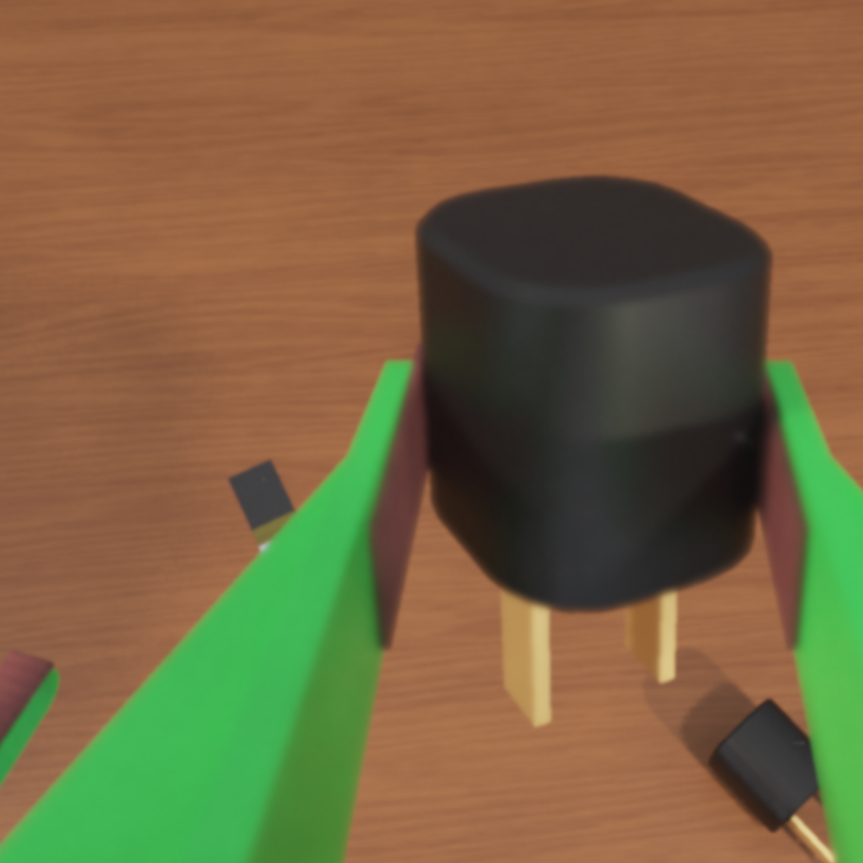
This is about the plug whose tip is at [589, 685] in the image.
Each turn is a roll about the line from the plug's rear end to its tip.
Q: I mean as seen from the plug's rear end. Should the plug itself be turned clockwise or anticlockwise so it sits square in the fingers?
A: clockwise

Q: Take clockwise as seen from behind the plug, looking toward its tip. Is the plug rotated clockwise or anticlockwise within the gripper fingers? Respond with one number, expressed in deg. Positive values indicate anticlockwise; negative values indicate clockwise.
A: 28.3

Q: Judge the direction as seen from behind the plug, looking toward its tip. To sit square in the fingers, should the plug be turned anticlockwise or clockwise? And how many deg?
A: clockwise, 28.3°

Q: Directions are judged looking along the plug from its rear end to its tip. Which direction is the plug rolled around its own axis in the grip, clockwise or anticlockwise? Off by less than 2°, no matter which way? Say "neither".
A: anticlockwise
